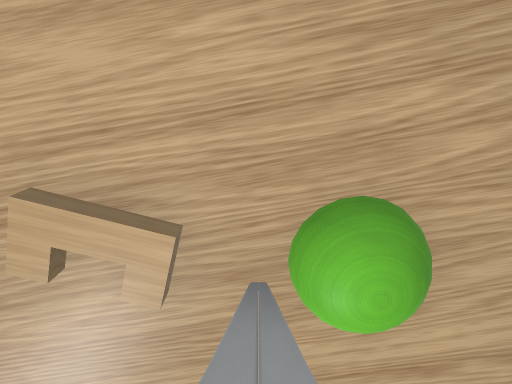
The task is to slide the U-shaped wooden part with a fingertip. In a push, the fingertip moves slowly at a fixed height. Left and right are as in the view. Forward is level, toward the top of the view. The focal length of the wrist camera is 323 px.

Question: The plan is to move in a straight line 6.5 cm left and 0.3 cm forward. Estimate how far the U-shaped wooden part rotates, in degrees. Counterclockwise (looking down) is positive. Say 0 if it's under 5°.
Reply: -17

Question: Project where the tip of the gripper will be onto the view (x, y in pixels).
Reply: (130, 280)

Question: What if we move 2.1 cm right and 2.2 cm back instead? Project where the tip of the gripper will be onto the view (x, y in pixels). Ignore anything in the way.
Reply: (297, 322)

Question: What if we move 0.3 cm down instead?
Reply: (258, 281)

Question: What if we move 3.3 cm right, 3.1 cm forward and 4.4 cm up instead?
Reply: (354, 278)
